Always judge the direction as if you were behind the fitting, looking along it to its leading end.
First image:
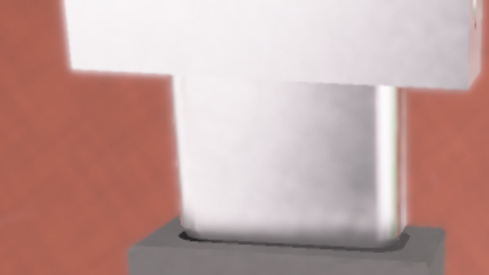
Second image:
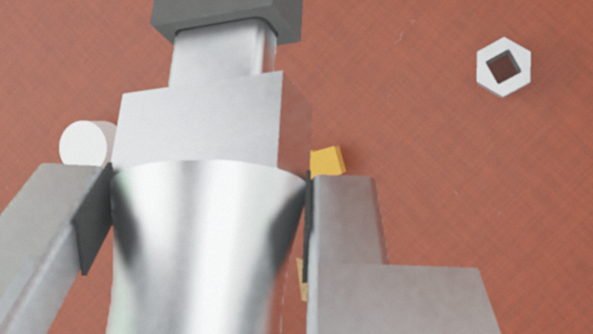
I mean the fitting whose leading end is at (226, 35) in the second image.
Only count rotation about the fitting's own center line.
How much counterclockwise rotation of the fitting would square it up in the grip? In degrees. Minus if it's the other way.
-22
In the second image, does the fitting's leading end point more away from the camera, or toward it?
away
